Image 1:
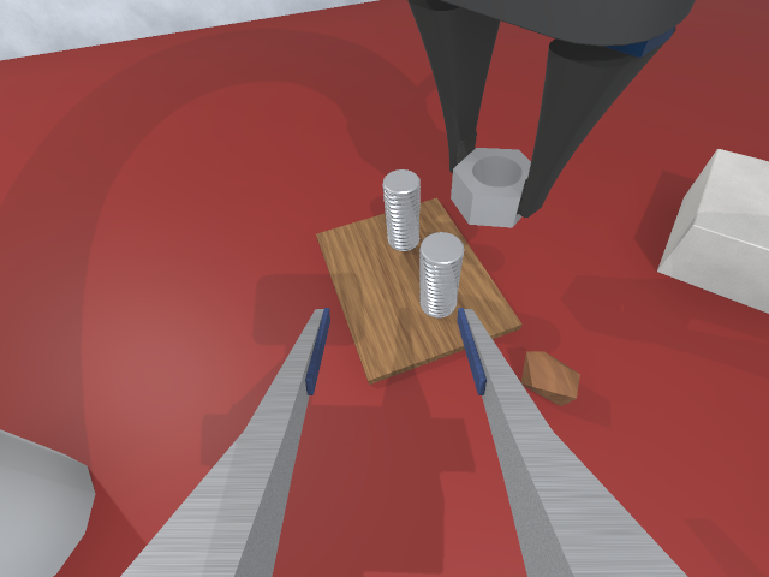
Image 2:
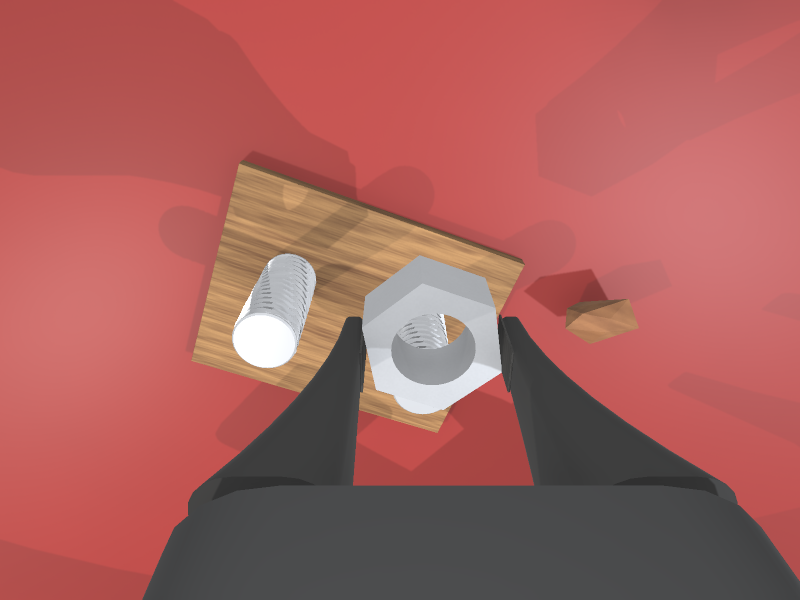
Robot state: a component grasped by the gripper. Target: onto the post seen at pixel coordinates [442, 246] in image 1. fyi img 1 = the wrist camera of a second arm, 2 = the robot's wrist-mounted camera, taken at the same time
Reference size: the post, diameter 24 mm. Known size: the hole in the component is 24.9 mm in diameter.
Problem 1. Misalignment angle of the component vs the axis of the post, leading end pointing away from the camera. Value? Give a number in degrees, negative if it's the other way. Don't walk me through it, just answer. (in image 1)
0
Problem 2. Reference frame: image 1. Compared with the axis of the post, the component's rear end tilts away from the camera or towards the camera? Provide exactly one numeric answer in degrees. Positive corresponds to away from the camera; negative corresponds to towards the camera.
0
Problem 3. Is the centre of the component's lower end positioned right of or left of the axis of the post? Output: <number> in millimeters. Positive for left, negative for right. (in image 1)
-22.8
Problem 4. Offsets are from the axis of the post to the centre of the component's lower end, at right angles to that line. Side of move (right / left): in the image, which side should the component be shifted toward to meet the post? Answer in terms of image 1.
Left
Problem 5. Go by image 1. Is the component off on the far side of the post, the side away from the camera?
Yes
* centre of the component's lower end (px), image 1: x=491, y=201
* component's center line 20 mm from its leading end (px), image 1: x=496, y=171
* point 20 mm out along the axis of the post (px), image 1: x=444, y=219
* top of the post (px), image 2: x=423, y=390
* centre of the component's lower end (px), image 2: x=429, y=316
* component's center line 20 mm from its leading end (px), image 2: x=433, y=349
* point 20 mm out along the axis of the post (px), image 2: x=426, y=426
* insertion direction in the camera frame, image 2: [0.00, -0.46, 0.89]
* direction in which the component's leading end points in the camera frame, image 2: [0.00, -0.46, 0.89]
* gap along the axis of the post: 9.5 mm
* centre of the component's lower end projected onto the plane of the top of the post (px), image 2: x=428, y=303
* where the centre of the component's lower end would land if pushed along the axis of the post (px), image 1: x=488, y=214
